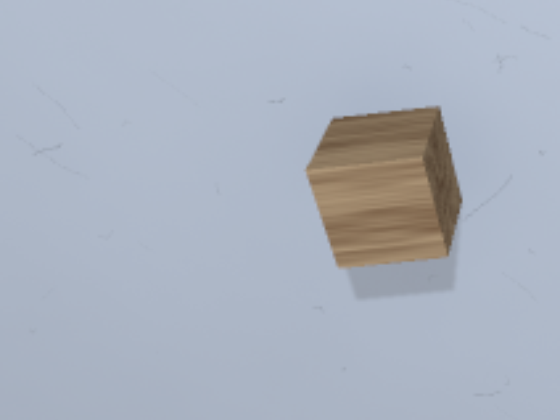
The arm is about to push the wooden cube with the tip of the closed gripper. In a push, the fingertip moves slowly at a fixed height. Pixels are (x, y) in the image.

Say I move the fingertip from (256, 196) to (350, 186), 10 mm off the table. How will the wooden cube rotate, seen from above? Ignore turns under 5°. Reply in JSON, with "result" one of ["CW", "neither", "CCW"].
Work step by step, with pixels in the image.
In the image, it goes mostly right.
The center of mass is at (389, 186). Projected to the push's height, it's at (390, 182).
The push's line passes through the center of mass.
Pushing right, through the center of mass, slides it with almost no turn.
Answer: {"result": "neither"}
